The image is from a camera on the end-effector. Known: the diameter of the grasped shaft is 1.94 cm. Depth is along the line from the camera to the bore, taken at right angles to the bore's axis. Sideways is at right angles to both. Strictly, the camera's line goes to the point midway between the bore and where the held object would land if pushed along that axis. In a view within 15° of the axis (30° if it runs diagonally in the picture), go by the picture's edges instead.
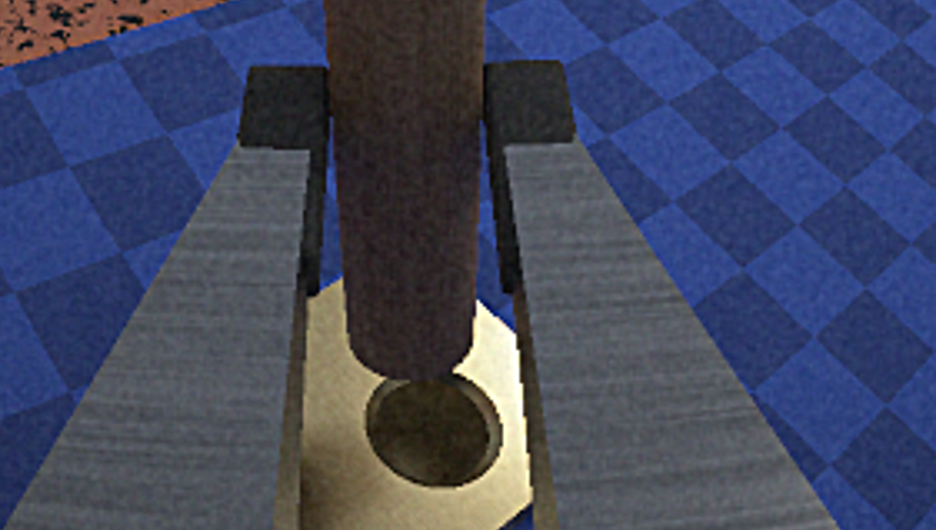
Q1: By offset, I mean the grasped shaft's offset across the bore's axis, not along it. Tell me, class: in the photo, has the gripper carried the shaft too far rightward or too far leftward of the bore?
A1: It has carried it too far leftward.
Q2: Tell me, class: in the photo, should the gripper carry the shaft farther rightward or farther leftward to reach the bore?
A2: It should carry it farther rightward.
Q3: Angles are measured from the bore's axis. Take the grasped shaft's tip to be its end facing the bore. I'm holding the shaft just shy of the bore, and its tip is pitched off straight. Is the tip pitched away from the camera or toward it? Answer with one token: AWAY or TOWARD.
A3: TOWARD
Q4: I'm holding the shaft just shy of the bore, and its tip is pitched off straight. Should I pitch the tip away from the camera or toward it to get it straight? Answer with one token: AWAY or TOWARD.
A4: AWAY
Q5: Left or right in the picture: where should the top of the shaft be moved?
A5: Right
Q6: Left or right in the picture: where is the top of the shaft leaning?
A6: Left
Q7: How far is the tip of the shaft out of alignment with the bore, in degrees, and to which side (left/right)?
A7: 16 degrees, right
